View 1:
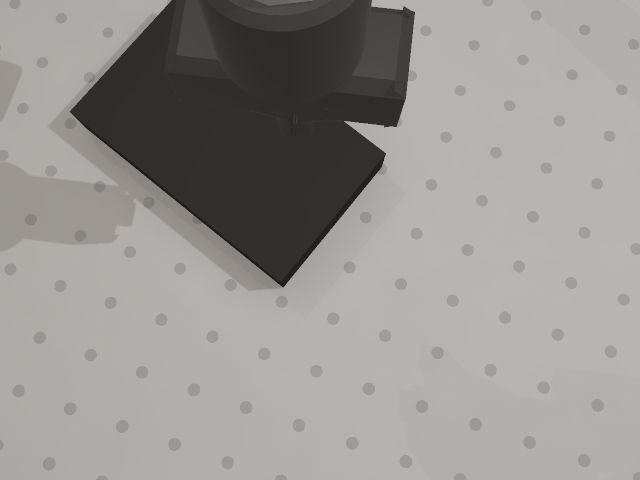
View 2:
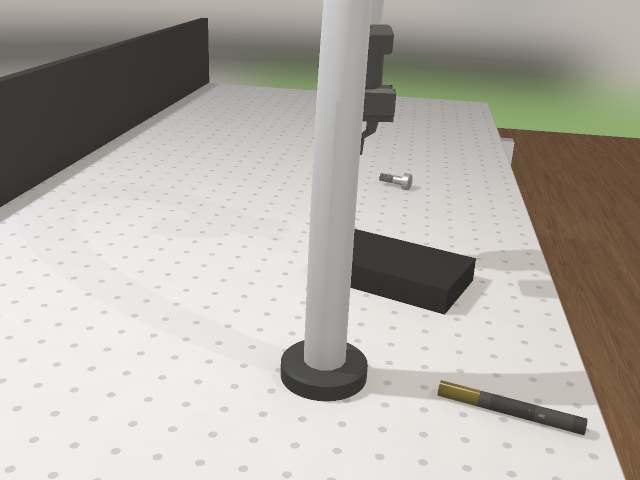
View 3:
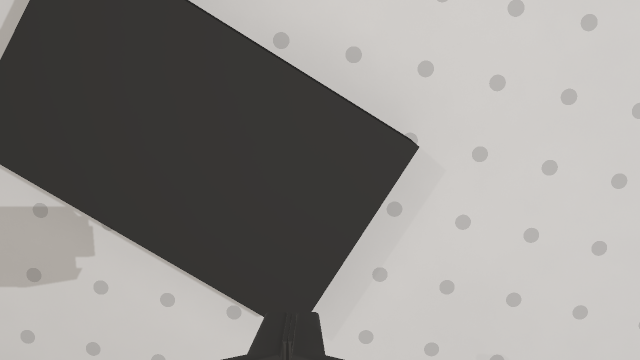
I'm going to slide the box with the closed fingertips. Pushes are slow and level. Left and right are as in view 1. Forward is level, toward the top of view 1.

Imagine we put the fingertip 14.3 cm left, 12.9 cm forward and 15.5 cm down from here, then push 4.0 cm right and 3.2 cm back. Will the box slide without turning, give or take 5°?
Yes.
